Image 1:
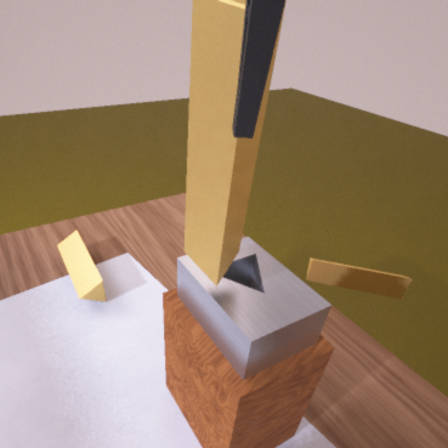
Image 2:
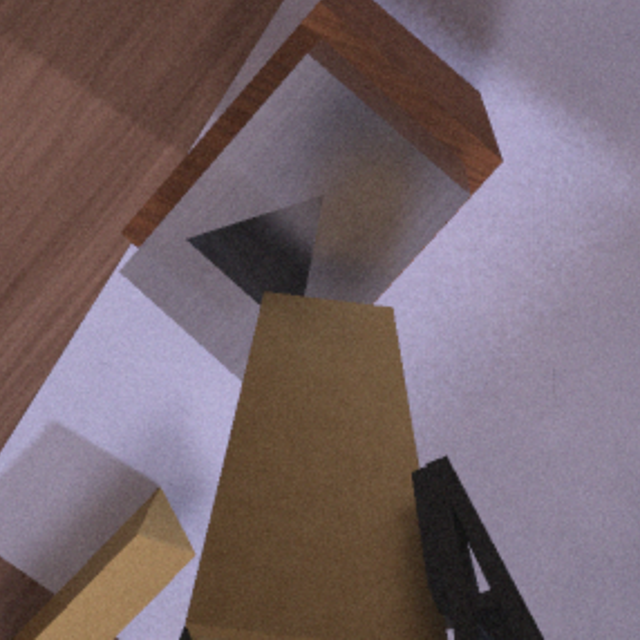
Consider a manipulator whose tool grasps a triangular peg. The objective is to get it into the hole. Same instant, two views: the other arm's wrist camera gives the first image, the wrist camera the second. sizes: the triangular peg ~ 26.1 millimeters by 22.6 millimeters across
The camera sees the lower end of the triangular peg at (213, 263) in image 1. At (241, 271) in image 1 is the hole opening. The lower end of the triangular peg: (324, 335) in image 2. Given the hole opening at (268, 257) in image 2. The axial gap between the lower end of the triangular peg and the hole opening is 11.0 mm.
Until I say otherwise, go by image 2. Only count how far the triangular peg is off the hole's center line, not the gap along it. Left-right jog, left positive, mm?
16 mm
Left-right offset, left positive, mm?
-16 mm
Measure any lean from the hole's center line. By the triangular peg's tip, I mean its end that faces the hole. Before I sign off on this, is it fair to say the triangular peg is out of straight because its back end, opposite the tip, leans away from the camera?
No
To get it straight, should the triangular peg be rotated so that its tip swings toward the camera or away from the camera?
Toward the camera
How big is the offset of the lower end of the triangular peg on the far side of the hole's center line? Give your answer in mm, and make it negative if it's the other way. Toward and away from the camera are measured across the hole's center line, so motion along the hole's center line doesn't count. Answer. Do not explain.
6
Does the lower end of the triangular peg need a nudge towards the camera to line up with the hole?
yes
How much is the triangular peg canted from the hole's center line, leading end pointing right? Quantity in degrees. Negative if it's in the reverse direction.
-4
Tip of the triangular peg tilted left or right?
Left
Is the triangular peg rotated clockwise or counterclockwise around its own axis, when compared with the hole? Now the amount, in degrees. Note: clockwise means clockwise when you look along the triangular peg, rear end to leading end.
clockwise, 26°
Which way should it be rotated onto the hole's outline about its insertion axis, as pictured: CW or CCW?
CCW
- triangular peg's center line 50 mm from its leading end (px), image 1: (225, 158)
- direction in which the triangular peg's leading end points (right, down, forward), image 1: [-0.06, 0.68, 0.73]
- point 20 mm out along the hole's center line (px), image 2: (249, 295)
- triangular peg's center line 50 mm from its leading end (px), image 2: (318, 471)
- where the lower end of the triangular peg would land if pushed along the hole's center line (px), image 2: (329, 312)
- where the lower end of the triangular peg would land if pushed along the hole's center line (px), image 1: (211, 281)
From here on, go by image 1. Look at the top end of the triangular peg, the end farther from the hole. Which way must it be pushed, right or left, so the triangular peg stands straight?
Left
